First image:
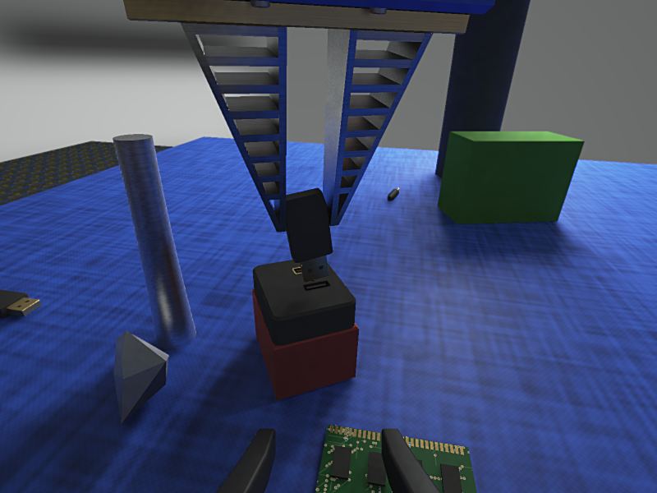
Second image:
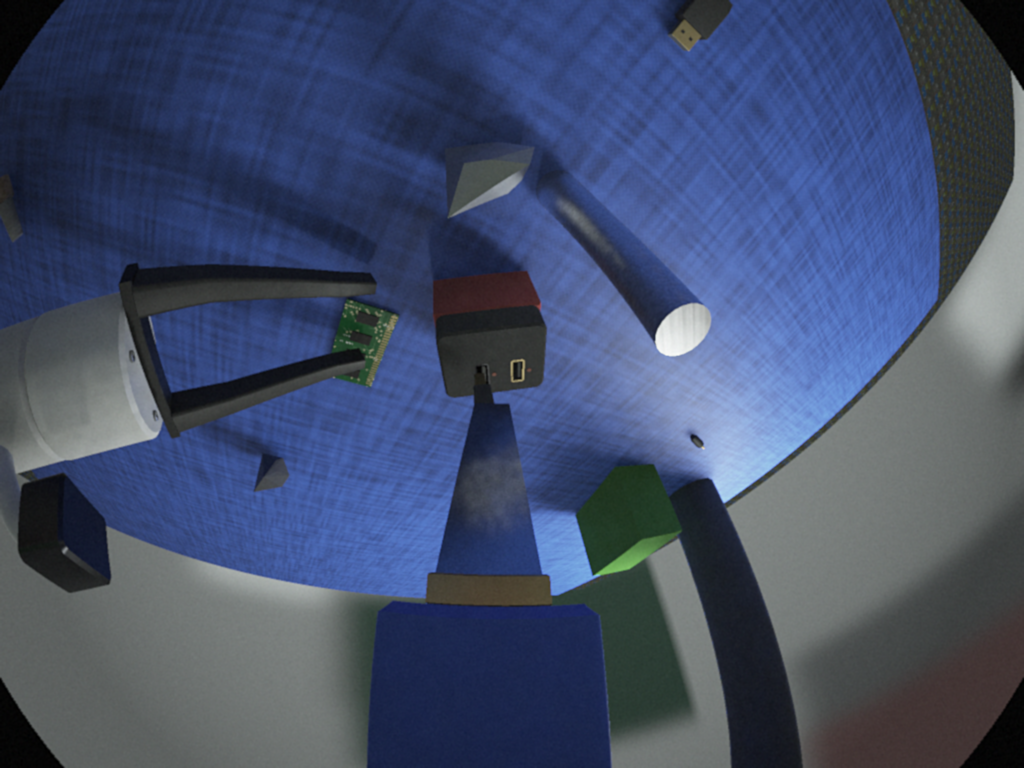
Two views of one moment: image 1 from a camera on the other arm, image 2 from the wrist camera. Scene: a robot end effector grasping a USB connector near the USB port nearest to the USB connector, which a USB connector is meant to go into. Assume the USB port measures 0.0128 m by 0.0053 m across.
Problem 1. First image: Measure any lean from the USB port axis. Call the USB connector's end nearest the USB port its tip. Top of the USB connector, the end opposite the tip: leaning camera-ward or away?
Camera-ward
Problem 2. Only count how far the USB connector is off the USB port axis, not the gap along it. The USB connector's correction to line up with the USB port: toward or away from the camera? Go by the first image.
Away
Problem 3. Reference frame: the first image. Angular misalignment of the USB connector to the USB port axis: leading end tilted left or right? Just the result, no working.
Right
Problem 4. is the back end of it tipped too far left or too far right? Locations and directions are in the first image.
left
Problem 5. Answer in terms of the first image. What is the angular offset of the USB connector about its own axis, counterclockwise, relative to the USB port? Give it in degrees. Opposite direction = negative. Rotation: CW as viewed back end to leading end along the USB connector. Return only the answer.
-4
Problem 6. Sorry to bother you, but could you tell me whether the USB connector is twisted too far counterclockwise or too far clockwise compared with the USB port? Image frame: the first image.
Clockwise
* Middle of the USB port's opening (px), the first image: [316, 285]
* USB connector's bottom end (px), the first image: [315, 276]
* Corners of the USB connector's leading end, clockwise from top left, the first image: [302, 277], [326, 270], [329, 275], [304, 282]
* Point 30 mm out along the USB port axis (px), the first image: [317, 228]
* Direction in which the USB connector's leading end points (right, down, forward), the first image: [0.12, 0.86, 0.50]
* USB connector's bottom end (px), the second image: [479, 384]
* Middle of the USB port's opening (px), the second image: [482, 375]
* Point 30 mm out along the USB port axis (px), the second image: [491, 426]
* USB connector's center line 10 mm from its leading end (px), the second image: [481, 397]
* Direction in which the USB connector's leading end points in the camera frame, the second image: [-0.17, -0.59, 0.79]
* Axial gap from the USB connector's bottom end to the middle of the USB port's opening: 6.5 mm
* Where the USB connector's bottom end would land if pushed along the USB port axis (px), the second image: [477, 374]
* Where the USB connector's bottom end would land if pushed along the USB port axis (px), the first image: [315, 288]
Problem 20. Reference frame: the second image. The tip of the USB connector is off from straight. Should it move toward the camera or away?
toward
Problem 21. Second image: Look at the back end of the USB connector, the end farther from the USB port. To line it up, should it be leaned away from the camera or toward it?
Away
